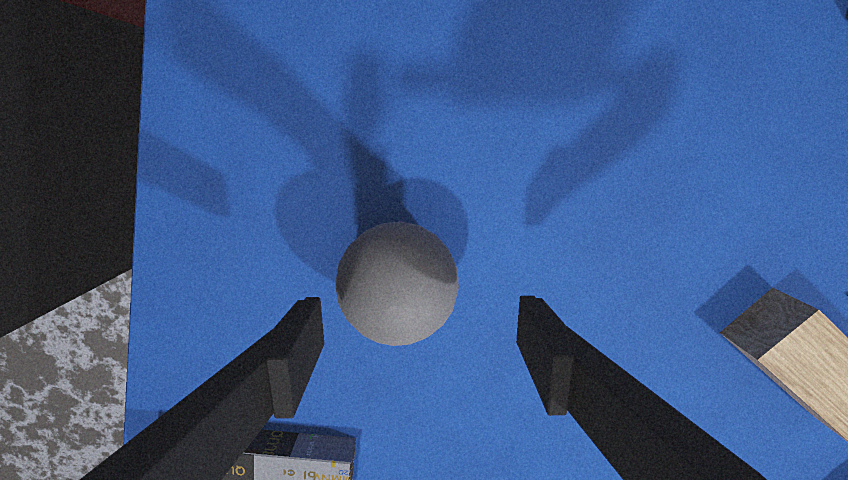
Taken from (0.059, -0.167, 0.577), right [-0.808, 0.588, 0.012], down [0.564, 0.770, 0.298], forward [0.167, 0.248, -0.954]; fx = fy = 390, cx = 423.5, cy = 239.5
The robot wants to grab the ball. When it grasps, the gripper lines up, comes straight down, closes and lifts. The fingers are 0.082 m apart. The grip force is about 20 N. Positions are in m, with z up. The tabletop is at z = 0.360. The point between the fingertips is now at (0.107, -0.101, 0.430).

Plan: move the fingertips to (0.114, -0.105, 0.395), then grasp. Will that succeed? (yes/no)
yes

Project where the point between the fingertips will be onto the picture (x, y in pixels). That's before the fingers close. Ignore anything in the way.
(405, 288)

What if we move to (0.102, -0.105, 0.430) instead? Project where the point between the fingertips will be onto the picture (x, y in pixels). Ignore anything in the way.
(424, 308)

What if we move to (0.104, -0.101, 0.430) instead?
(426, 316)
